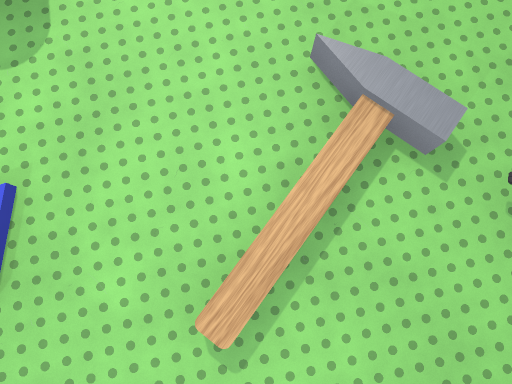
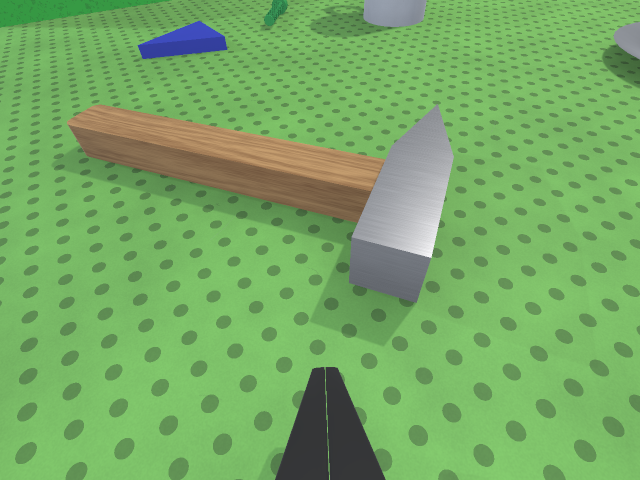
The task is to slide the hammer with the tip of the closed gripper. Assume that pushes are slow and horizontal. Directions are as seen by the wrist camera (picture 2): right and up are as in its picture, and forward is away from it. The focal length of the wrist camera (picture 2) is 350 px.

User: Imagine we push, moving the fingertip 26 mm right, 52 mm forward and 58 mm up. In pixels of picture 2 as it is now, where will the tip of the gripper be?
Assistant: (379, 208)

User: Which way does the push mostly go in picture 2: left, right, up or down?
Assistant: up

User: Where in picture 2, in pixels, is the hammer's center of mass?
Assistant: (386, 194)

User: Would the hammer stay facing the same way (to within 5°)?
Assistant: Yes.
